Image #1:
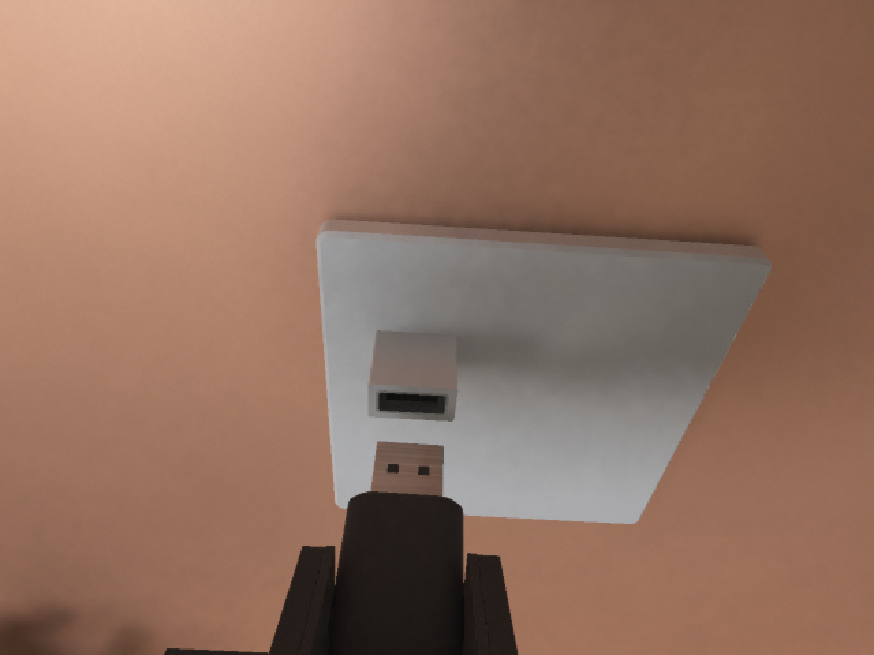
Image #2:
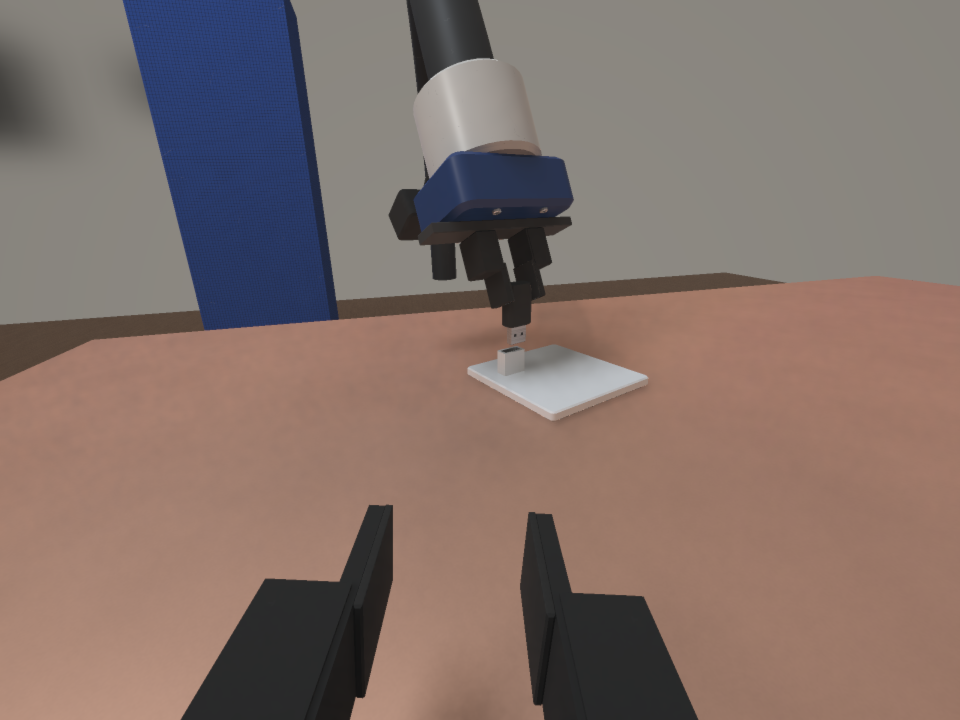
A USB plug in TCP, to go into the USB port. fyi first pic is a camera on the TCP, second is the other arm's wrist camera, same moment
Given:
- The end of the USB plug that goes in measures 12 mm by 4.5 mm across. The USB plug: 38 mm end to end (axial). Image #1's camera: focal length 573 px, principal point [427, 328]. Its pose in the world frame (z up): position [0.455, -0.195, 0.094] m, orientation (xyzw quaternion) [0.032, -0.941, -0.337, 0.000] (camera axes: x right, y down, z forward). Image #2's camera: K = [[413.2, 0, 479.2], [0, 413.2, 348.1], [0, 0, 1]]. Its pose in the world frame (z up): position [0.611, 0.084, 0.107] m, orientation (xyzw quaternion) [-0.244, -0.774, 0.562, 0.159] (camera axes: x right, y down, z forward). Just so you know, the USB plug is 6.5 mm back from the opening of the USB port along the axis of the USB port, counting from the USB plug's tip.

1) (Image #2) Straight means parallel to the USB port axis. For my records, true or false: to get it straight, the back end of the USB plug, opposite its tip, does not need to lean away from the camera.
False
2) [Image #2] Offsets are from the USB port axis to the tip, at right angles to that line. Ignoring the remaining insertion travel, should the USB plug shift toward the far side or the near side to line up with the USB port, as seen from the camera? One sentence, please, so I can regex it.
It should shift toward the far side.
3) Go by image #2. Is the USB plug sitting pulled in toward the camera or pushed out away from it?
Pulled in toward the camera, 4.1 mm.
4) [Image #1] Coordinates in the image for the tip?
[410, 450]
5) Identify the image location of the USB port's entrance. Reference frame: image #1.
[412, 403]
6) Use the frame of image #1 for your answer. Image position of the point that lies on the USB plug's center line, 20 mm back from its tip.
[402, 556]
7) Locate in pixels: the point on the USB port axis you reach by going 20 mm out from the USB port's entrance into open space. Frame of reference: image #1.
[406, 496]
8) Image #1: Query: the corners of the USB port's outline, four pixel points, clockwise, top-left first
[378, 392], [446, 396], [444, 414], [378, 410]
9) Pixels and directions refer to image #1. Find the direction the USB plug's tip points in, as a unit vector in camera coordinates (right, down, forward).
[0.04, -0.66, 0.75]
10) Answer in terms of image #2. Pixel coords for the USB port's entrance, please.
[510, 349]
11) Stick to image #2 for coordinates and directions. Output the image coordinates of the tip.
[516, 342]
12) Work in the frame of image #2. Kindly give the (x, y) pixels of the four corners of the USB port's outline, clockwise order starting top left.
[501, 350], [516, 347], [520, 348], [505, 352]
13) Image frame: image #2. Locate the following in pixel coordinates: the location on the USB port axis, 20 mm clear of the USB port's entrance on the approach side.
[510, 319]
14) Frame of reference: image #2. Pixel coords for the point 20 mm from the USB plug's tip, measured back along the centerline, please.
[516, 311]
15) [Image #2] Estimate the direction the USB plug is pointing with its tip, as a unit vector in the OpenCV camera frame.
[0.02, 0.93, 0.36]
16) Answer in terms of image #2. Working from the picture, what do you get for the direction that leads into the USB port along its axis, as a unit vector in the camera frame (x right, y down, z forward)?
[0.03, 0.95, 0.32]
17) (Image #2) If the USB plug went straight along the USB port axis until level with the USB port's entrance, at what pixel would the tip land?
[516, 351]
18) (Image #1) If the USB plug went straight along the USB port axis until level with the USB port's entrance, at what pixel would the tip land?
[411, 422]
